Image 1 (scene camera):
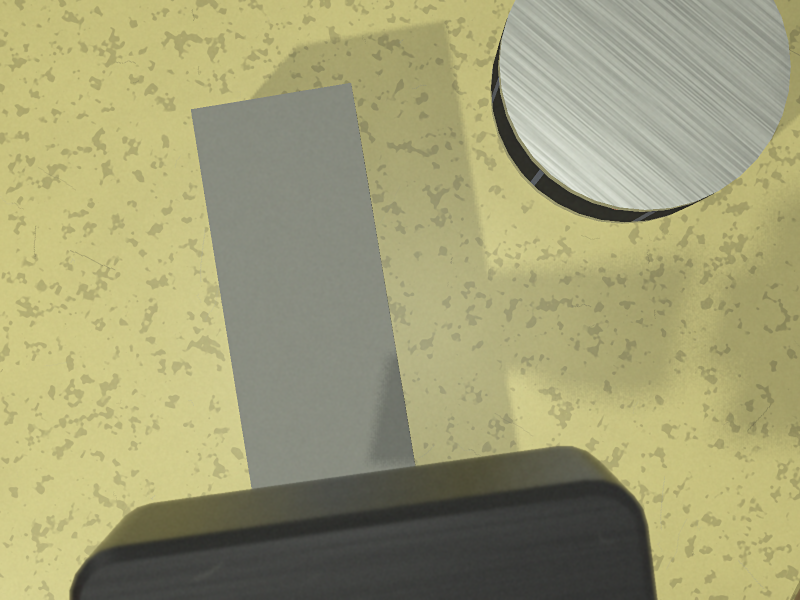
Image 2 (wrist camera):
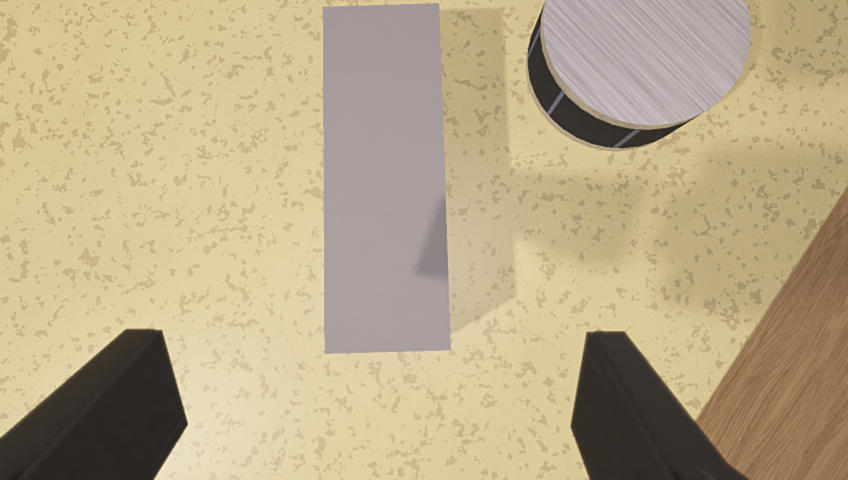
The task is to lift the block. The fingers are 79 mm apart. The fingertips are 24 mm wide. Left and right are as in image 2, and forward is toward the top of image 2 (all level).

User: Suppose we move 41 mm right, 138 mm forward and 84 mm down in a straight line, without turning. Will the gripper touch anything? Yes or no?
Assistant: Yes
